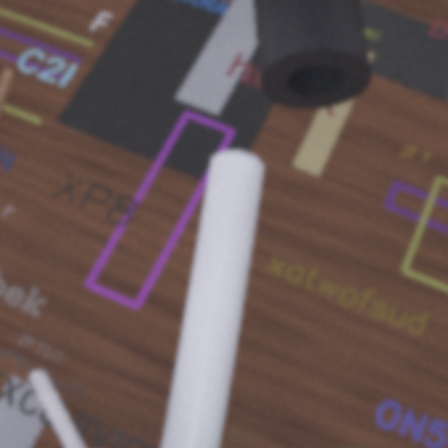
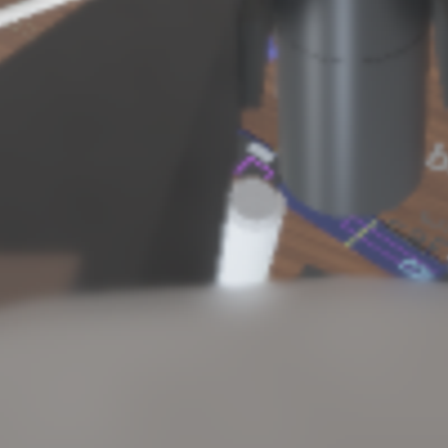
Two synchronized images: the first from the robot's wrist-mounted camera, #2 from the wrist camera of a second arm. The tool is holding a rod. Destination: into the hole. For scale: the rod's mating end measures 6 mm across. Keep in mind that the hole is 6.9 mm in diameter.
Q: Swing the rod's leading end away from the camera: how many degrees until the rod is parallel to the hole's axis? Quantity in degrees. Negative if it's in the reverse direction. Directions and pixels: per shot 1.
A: 7

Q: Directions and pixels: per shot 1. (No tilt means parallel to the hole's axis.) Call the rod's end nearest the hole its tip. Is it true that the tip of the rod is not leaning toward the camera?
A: No

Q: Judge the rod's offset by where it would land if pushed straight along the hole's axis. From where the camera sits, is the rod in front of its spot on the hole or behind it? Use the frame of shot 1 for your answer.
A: behind

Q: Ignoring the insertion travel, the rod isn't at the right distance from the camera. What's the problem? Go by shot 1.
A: It's too far from the camera.

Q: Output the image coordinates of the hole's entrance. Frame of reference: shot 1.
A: (316, 80)

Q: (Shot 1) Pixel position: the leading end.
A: (238, 157)

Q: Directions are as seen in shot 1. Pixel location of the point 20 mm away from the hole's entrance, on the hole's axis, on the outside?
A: (332, 239)

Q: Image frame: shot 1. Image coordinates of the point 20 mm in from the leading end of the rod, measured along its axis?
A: (210, 329)

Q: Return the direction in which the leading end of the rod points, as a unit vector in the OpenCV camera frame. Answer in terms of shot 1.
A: [0.18, -0.94, 0.30]

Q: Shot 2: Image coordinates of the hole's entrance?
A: (352, 160)

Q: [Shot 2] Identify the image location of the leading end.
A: (254, 199)

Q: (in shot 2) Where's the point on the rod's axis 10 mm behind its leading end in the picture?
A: (241, 254)

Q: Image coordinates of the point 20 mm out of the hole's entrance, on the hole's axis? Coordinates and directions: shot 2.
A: (352, 303)

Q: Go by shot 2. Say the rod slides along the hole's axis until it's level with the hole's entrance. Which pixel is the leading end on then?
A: (251, 136)

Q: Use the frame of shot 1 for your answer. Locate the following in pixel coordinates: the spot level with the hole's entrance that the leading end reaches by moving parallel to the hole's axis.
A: (234, 93)
